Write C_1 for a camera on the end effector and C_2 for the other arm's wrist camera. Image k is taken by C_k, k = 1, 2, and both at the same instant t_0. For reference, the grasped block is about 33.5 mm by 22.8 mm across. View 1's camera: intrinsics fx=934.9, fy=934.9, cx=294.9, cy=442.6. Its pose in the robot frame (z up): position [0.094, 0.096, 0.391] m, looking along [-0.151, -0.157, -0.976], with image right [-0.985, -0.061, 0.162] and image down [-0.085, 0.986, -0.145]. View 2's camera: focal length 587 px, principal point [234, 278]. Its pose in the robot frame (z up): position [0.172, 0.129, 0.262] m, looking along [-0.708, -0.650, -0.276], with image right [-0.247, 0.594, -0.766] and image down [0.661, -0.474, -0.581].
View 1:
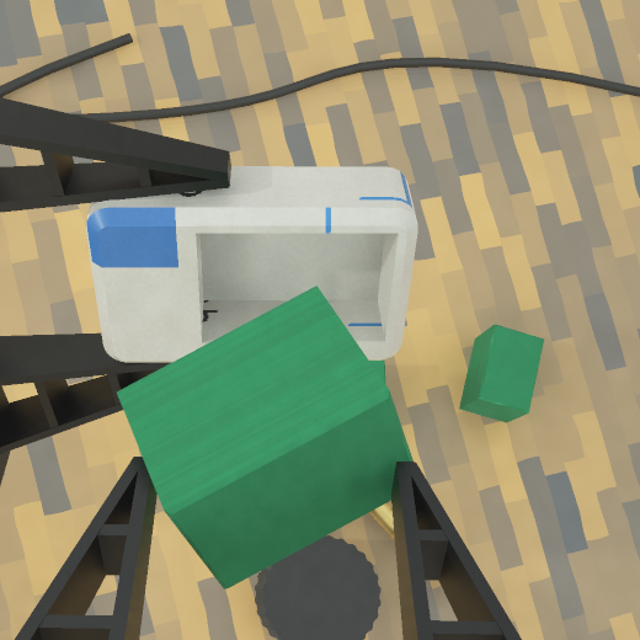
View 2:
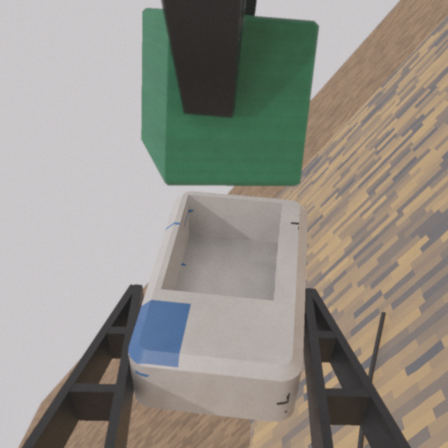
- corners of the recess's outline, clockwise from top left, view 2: [188, 194], [282, 203], [273, 300], [160, 289]
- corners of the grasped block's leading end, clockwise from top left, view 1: [121, 389], [312, 288], [347, 378], [176, 469]
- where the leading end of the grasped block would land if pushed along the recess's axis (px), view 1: [240, 279]
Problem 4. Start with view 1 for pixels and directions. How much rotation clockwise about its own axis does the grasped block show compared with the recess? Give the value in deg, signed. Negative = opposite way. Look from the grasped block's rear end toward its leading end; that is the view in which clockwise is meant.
-20
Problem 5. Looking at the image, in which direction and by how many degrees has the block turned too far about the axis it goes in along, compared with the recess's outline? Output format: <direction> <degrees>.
counterclockwise 20
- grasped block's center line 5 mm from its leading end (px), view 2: [213, 135]
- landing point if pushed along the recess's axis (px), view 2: [211, 270]
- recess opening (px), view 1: [295, 290]
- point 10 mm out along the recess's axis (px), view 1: [298, 325]
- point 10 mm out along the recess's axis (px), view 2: [227, 207]
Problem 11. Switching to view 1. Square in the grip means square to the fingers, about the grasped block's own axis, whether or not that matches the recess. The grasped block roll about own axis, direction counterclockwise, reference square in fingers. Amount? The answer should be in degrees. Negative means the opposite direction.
20
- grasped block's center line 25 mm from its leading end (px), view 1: [301, 496]
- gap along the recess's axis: 0.0275 m
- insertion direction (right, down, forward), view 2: [-0.03, 0.72, 0.69]
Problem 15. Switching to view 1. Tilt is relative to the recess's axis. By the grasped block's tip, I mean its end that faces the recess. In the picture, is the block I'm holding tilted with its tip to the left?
Yes
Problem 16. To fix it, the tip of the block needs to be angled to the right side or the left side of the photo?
It needs to be angled to the right side.
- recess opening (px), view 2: [226, 242]
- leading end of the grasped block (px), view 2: [211, 162]
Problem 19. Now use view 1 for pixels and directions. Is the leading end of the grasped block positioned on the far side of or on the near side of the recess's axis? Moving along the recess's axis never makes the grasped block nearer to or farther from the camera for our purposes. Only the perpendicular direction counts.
near side
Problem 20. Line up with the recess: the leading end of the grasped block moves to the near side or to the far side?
far side
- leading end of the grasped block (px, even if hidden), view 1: [240, 383]
